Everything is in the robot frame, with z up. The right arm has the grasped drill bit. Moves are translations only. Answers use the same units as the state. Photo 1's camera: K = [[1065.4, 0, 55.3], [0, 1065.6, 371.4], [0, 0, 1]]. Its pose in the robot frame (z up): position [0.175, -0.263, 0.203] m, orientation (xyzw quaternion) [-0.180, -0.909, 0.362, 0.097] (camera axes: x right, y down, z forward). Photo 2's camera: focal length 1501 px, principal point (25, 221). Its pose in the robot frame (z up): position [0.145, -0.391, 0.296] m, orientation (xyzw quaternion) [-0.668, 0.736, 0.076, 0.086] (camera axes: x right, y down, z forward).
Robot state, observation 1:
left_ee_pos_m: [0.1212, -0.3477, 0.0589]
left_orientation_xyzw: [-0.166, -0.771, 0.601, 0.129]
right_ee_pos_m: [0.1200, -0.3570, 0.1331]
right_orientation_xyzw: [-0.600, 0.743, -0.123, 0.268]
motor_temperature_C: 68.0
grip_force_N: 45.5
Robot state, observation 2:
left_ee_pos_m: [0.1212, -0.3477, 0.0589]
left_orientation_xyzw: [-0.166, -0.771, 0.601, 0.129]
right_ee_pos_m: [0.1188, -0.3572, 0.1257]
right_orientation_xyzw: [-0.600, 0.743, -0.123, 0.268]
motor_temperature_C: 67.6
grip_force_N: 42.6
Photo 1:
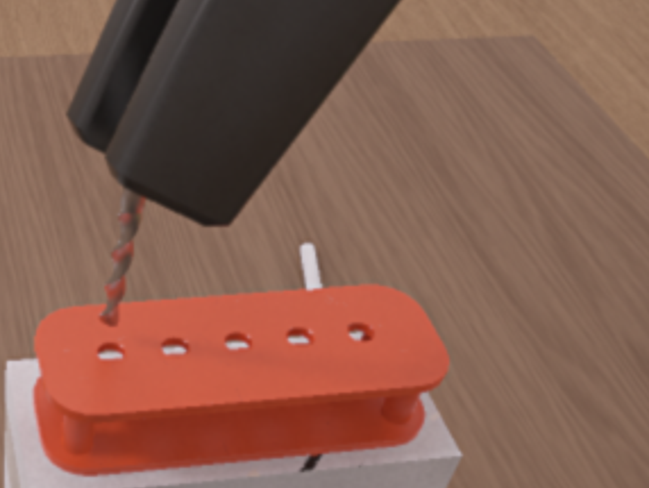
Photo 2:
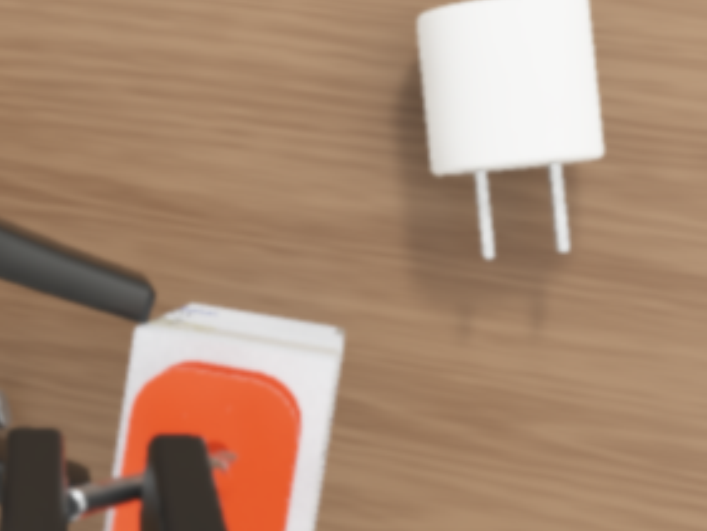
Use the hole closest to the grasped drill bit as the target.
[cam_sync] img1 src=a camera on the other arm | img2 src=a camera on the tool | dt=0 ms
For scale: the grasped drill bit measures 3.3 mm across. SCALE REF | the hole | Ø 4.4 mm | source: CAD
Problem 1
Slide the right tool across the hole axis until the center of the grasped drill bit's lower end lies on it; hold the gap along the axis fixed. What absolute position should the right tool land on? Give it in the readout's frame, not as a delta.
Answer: [0.1189, -0.3548, 0.1257]

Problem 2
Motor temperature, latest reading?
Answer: 67.6 C

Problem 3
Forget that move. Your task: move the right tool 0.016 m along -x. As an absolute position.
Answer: [0.1028, -0.3572, 0.1257]
